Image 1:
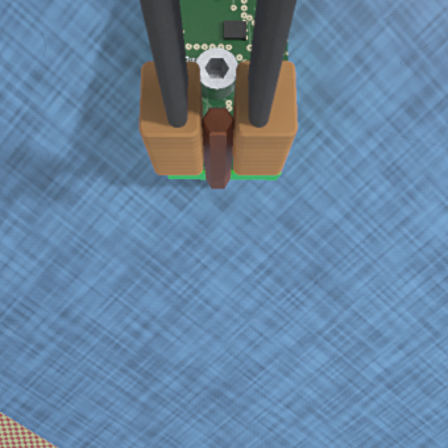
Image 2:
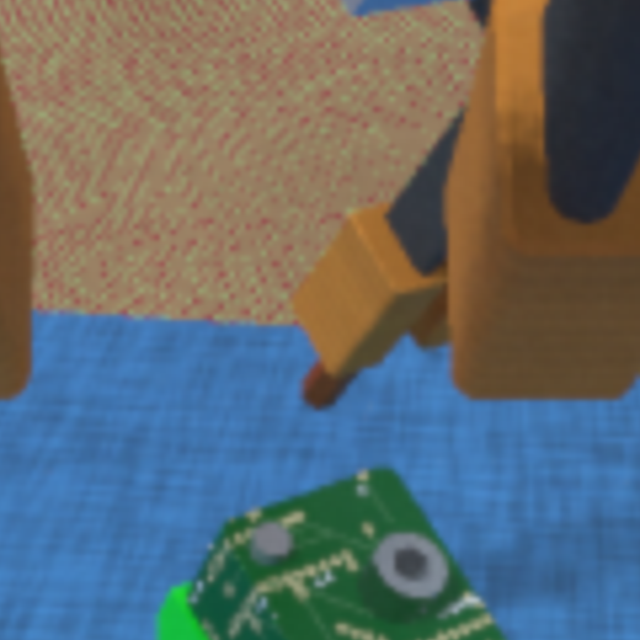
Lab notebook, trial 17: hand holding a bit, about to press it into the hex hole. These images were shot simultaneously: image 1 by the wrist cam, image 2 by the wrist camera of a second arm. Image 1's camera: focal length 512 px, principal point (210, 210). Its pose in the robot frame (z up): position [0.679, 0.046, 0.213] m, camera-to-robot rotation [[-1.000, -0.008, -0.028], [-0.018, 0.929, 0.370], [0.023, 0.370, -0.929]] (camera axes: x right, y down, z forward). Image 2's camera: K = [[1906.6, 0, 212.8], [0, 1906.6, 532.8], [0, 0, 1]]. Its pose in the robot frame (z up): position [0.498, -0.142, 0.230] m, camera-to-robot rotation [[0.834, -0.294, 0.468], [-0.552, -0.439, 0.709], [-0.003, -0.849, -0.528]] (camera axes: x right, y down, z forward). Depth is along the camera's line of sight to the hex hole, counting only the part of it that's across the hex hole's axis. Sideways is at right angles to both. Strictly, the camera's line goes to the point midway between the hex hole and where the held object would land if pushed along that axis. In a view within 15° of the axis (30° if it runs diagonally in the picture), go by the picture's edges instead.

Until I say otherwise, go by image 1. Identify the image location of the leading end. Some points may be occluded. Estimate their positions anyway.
(218, 179)
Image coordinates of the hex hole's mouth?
(216, 68)
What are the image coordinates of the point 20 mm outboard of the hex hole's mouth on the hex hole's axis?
(220, 35)
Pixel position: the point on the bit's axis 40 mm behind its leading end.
(218, 120)
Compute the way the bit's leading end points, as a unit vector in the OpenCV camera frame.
[0.01, 0.24, 0.97]
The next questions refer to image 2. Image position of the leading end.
(315, 395)
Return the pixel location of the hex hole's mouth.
(411, 564)
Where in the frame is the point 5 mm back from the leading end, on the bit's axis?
(327, 380)
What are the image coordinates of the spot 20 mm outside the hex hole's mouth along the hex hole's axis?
(456, 500)
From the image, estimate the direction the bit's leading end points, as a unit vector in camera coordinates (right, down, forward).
[-0.35, 0.45, 0.82]
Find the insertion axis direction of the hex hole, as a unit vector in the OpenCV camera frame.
[-0.27, 0.52, 0.81]
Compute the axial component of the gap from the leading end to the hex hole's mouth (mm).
3 mm
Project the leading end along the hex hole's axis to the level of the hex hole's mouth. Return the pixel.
(309, 406)
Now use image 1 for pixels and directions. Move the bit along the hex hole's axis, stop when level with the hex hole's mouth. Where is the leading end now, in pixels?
(217, 181)
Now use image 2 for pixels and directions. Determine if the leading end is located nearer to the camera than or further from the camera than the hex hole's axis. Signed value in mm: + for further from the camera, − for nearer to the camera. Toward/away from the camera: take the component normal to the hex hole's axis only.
+18
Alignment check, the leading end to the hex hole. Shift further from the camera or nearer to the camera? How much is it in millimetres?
Nearer, 18 mm
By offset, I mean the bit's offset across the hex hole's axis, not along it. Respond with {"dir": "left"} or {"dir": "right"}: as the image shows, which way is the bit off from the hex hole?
{"dir": "left"}
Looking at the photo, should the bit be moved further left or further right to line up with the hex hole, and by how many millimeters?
Further right, 29 mm
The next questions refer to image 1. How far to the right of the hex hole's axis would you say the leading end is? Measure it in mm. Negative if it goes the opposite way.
+5
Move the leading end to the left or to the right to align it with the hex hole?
Left
